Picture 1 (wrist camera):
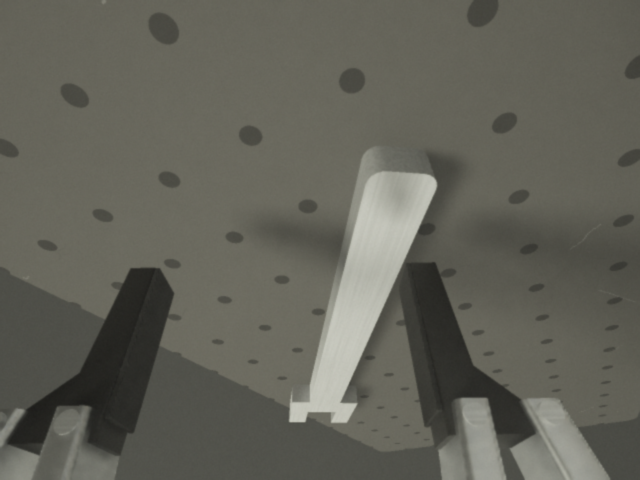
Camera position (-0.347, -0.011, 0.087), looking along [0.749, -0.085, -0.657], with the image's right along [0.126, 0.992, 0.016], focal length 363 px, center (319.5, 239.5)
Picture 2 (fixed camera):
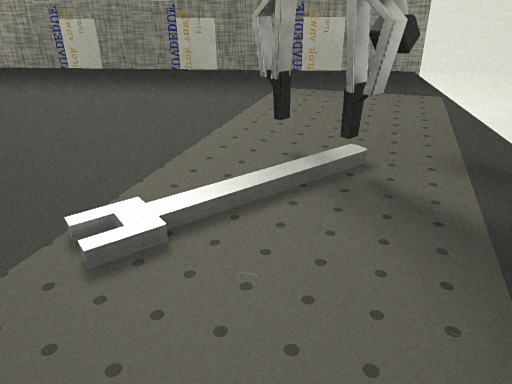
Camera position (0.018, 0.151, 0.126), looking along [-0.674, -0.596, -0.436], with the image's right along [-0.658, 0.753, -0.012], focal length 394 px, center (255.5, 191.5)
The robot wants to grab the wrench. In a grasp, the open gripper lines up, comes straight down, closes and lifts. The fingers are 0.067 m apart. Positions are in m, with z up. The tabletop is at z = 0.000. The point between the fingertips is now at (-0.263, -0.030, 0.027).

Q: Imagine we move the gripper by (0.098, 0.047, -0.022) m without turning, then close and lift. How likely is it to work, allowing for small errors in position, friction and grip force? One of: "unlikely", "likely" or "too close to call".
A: unlikely

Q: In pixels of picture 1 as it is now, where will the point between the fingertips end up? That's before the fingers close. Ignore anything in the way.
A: (413, 344)
